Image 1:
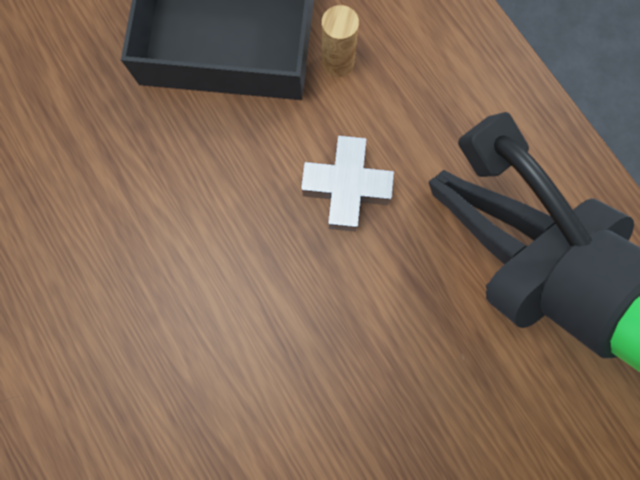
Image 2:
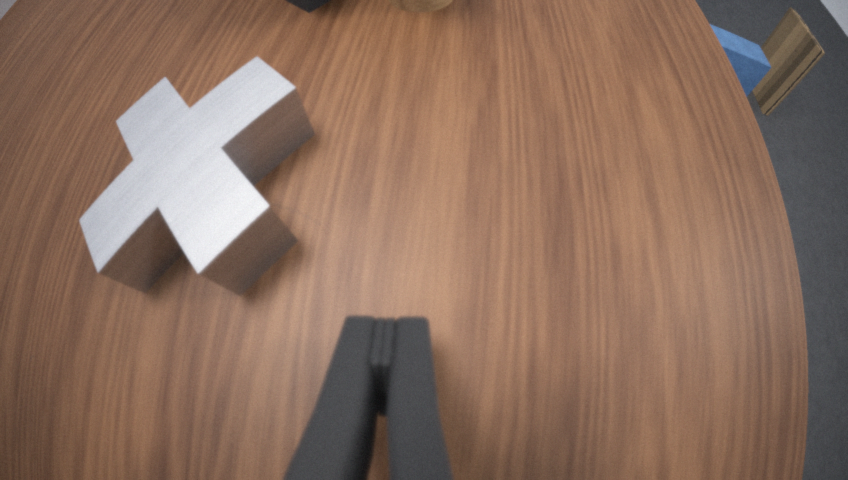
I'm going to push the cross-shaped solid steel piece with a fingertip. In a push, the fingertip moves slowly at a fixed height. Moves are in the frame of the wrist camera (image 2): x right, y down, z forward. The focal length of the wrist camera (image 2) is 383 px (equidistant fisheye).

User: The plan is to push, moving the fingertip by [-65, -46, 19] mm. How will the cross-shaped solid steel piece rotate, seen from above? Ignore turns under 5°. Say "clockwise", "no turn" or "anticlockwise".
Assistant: no turn

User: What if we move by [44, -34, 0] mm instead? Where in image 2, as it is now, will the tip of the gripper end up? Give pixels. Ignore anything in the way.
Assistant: [566, 209]
